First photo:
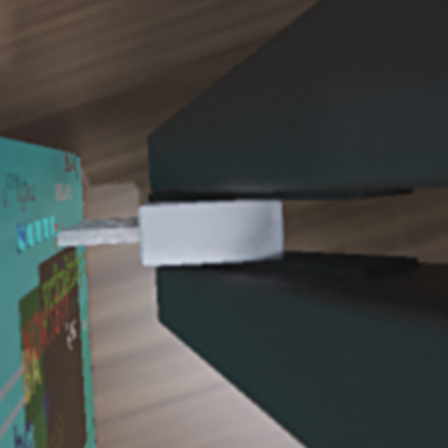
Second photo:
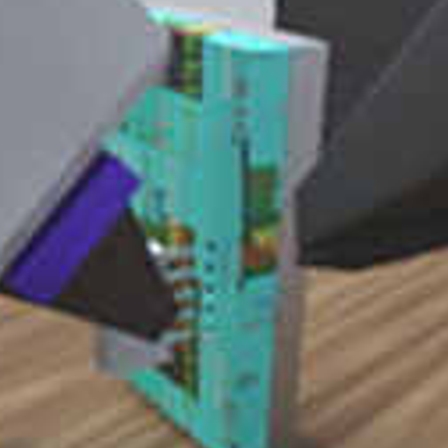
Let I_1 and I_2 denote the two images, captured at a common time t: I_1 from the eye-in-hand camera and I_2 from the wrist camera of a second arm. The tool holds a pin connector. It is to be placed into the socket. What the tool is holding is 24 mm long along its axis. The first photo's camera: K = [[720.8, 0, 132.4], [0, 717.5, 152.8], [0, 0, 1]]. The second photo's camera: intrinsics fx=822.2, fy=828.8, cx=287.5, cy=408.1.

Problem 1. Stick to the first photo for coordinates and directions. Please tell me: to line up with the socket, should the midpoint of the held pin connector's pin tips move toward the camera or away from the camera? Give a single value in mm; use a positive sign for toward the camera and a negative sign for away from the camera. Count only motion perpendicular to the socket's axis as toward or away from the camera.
-0.3

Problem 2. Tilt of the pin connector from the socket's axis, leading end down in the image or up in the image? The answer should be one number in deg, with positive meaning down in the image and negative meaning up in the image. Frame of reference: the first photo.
0

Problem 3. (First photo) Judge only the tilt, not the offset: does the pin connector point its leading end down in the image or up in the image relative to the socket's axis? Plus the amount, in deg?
0°
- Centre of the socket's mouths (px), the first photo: (38, 232)
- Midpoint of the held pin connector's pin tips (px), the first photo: (72, 231)
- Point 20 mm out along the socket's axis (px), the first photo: (199, 223)
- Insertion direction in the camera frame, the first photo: [-1.00, 0.06, 0.06]
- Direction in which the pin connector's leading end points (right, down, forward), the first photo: [-1.00, 0.06, 0.06]
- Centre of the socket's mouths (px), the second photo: (209, 291)
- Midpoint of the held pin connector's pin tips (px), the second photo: (193, 293)
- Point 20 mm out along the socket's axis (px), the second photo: (133, 310)
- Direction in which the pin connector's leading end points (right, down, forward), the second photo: [0.78, -0.29, 0.56]
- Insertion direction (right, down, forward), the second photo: [0.77, -0.29, 0.56]
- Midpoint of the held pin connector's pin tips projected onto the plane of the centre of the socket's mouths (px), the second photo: (209, 289)
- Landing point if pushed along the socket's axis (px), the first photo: (37, 233)
